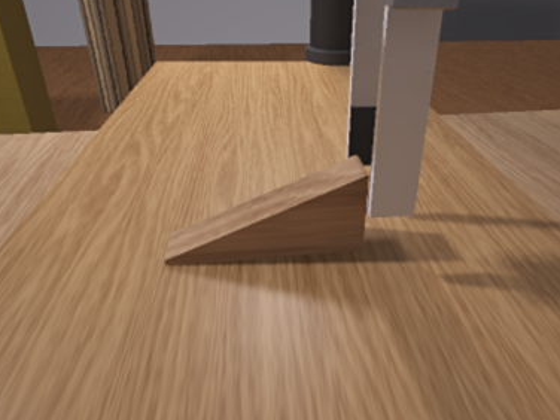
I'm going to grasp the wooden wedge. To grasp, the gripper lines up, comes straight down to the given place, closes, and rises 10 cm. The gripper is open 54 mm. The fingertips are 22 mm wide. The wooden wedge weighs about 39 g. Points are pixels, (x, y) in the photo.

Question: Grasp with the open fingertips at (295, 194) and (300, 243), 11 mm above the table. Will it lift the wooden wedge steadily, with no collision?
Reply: Yes.
